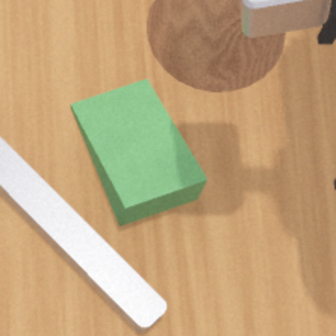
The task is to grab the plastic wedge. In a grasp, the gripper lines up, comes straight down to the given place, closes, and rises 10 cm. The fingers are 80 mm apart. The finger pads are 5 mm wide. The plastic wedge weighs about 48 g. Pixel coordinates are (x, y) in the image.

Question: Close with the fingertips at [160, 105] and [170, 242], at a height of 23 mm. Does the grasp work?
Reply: No
